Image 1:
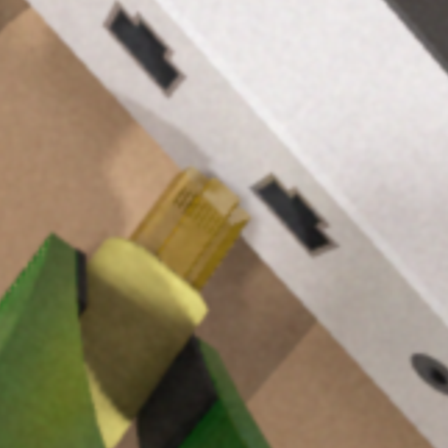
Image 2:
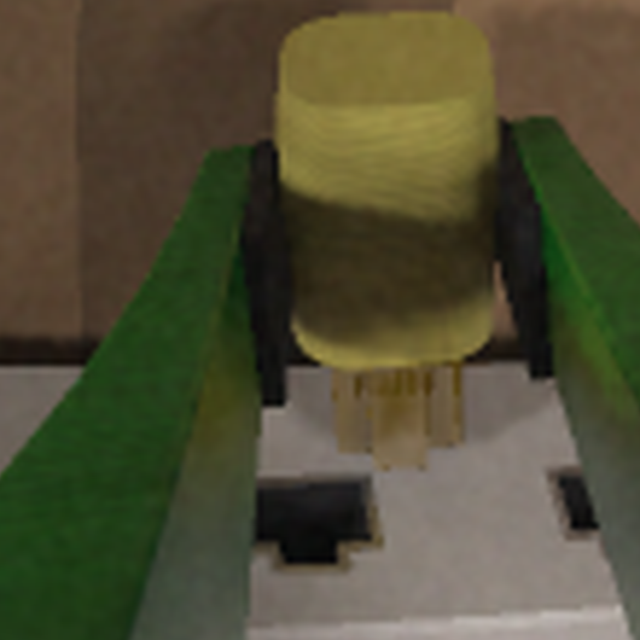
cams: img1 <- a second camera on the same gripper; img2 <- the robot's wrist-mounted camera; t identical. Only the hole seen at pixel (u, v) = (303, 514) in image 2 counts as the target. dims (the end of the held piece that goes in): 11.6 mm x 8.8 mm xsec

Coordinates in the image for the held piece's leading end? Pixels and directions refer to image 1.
(214, 194)

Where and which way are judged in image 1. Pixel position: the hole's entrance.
(293, 216)

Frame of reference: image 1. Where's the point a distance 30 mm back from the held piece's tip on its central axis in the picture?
(95, 359)

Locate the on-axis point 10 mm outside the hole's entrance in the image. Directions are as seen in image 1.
(246, 263)

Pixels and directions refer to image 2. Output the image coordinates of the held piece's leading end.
(396, 424)

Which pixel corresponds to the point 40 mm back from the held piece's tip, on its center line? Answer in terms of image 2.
(386, 95)

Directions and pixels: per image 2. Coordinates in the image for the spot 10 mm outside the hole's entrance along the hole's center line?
(315, 445)

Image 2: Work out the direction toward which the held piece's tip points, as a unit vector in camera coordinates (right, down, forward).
[-0.03, 0.77, 0.64]

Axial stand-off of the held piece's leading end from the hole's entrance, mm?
3.3 mm

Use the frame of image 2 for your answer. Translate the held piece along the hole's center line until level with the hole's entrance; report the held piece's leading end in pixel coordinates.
(391, 446)

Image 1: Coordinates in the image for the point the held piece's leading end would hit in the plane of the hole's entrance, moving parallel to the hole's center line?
(228, 180)

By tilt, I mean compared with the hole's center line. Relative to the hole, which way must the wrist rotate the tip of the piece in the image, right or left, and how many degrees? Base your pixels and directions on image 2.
Left, 9.5 degrees

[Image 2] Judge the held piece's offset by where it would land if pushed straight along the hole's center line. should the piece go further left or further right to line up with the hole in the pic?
further left

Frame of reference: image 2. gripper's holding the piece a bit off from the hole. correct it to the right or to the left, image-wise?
to the left

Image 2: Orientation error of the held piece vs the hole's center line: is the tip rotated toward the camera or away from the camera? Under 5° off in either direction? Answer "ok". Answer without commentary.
ok

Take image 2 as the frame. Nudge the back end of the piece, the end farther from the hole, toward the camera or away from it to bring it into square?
Away from it

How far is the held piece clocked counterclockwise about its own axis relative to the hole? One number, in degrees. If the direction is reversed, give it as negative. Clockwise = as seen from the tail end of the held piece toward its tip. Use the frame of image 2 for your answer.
-4.6

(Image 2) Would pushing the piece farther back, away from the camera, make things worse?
Yes

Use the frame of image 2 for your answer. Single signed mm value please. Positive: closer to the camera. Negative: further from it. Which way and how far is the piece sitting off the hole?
-10.2
